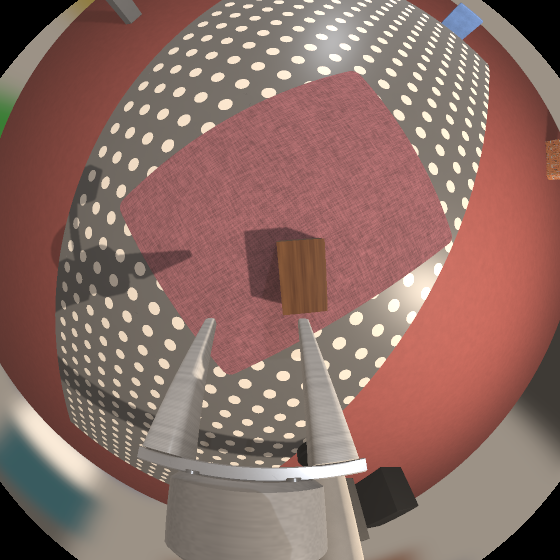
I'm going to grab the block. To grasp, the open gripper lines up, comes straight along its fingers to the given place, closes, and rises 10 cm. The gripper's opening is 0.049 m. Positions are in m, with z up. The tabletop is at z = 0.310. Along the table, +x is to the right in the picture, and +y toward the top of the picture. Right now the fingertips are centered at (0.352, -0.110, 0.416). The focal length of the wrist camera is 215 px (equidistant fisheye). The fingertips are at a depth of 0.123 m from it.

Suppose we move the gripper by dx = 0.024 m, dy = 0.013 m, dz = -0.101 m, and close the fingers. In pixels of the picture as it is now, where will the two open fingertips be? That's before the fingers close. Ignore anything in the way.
(263, 271) and (311, 270)

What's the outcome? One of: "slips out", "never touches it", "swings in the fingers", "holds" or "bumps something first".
bumps something first

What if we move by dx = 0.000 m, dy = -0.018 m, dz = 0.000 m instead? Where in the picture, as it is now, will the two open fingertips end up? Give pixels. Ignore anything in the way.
(219, 348) and (297, 349)

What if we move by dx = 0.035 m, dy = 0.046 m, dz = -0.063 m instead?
(274, 239) and (332, 240)
